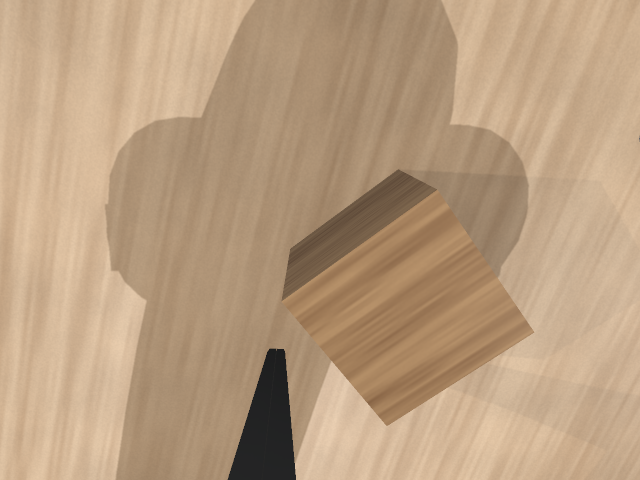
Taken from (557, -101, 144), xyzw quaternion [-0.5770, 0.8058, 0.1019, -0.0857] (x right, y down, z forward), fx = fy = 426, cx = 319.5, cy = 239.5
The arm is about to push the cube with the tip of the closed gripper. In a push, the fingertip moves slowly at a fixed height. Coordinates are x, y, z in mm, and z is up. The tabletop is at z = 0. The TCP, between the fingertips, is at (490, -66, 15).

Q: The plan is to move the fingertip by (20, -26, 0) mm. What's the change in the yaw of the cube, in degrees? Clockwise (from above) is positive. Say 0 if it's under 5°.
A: 13

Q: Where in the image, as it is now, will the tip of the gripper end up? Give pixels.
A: (329, 274)

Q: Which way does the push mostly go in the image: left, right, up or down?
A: up

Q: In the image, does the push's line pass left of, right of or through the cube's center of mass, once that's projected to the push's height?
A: Left of it
